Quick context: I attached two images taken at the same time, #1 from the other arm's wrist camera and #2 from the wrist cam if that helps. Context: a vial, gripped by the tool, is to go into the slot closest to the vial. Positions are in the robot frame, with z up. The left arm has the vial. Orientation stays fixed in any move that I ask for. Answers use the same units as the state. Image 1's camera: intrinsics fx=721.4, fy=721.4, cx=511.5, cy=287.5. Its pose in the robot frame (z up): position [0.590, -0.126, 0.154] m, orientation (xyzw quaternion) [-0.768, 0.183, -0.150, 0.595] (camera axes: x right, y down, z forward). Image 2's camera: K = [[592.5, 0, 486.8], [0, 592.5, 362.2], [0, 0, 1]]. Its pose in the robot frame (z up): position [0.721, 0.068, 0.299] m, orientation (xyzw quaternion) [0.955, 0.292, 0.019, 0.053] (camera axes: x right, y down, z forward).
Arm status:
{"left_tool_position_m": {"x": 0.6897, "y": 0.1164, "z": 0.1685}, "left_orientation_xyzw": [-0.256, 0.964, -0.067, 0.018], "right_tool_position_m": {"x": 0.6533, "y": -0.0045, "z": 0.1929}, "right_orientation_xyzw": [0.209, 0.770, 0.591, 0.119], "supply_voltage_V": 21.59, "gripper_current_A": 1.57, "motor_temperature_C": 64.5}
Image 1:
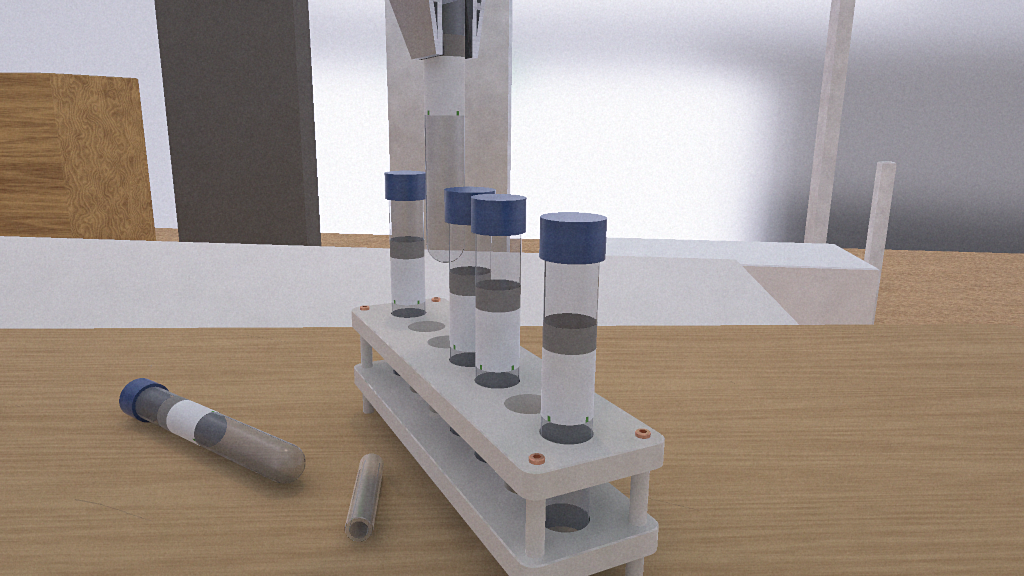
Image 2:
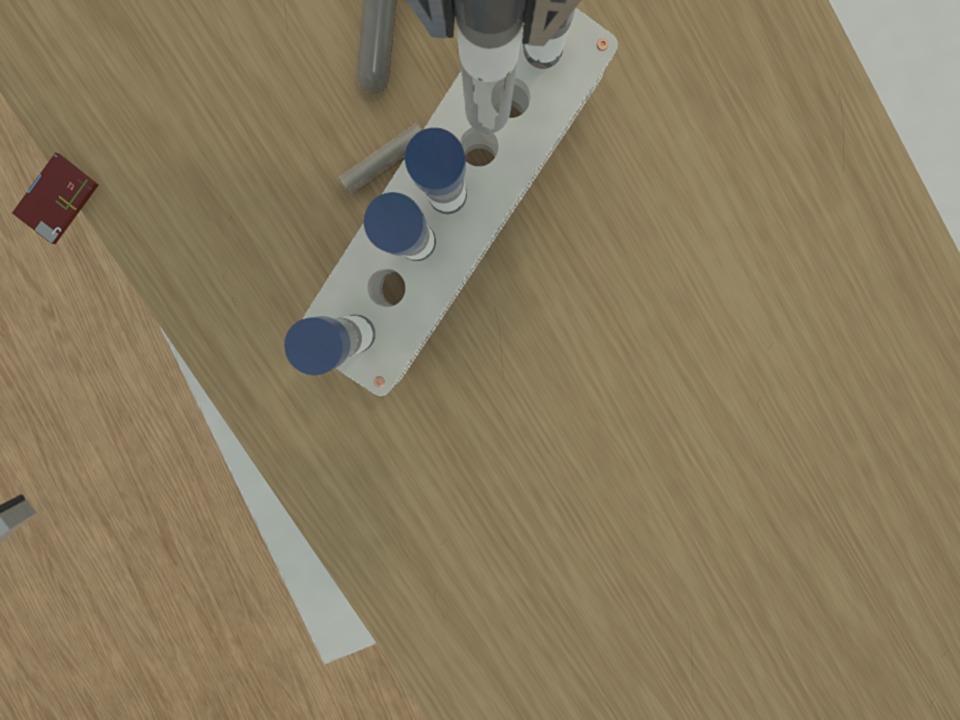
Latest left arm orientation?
[-0.256, 0.964, -0.067, 0.018]
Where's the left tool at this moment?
{"x": 0.6897, "y": 0.1164, "z": 0.1685}
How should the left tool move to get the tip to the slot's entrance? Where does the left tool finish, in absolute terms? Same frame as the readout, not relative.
{"x": 0.6884, "y": 0.1128, "z": 0.1387}
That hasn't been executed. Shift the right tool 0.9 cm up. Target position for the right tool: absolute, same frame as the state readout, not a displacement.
{"x": 0.6533, "y": -0.0045, "z": 0.2019}
